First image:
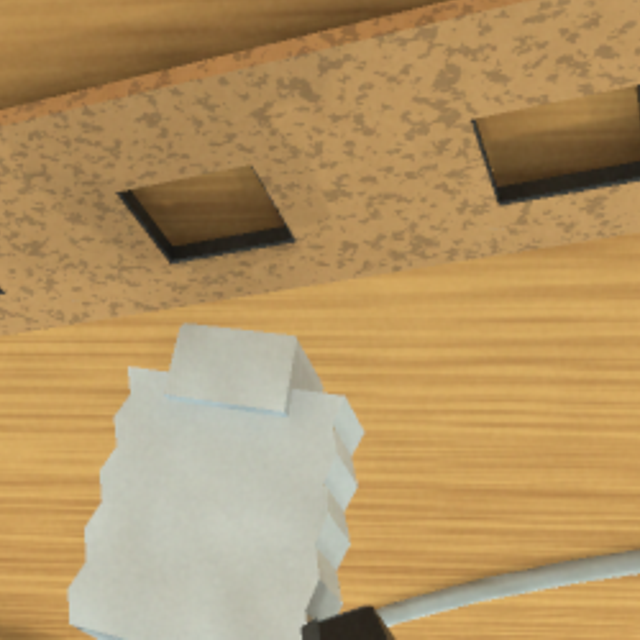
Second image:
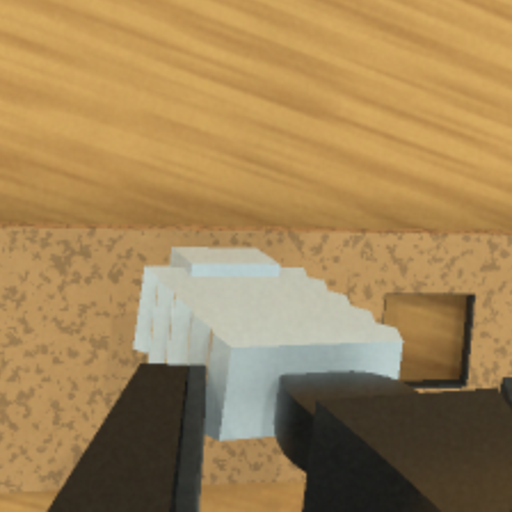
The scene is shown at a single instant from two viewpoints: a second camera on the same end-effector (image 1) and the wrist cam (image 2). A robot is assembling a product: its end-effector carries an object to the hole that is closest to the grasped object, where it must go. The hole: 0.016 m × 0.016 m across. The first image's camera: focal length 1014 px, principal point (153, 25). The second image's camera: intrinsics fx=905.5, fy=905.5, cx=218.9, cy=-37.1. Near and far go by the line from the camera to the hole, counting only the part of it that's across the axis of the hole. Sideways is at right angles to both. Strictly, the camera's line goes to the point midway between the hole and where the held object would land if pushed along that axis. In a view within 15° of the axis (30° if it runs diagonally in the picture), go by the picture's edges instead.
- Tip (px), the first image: (254, 352)
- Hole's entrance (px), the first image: (208, 217)
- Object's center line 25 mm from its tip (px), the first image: (208, 581)
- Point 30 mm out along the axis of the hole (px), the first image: (203, 476)
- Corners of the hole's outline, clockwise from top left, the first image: (119, 193), (249, 166), (293, 241), (172, 262)
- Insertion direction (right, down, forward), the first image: [0.05, -0.72, 0.69]
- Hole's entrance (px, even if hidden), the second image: (194, 343)
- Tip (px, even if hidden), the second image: (206, 292)
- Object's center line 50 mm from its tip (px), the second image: (404, 466)
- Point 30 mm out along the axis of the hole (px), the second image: (232, 448)
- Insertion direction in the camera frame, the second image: [-0.19, -0.05, 0.98]
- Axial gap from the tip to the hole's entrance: 11.0 mm
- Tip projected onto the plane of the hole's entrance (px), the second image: (194, 265)
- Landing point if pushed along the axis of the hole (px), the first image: (252, 270)
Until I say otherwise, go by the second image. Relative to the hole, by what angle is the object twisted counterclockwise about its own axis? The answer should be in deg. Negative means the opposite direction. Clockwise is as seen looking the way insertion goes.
-4
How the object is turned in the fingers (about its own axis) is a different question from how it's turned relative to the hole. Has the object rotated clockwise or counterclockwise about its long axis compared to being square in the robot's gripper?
Clockwise
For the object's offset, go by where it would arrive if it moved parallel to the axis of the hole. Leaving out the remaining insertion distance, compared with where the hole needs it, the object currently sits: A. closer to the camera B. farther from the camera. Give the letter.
A
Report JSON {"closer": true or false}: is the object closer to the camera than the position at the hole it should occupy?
{"closer": true}
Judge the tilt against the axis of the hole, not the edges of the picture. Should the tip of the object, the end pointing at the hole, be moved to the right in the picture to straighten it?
Yes
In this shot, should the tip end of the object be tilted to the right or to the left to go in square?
It should be tilted to the right.
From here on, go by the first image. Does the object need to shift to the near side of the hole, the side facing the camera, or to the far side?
near
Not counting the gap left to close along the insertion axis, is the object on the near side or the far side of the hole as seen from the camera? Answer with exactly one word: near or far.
far
